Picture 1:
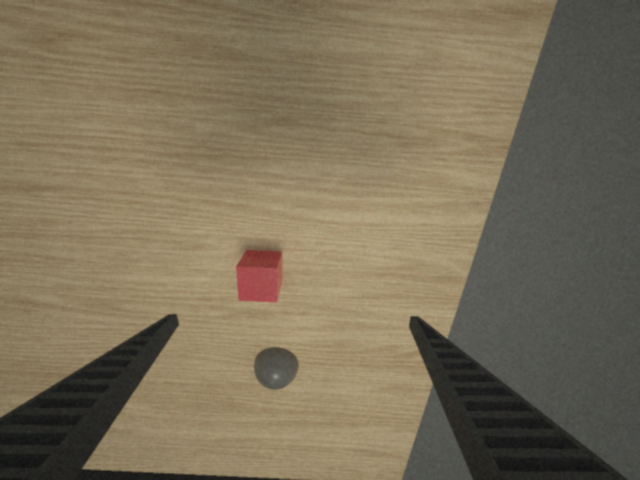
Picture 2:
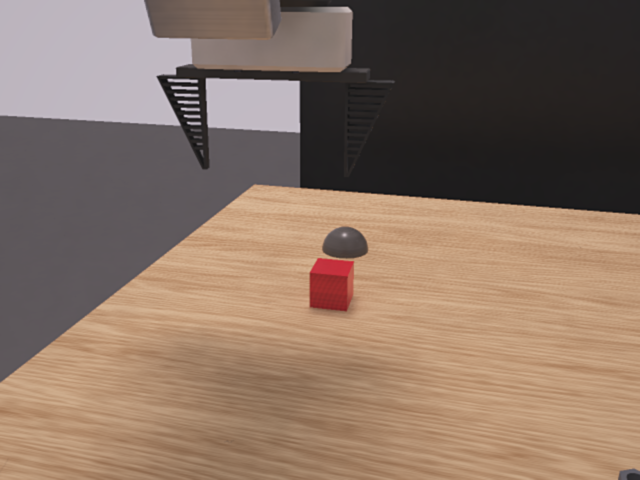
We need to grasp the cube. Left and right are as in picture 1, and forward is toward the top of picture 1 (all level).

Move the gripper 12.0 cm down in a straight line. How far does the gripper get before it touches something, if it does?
About 10.3 cm
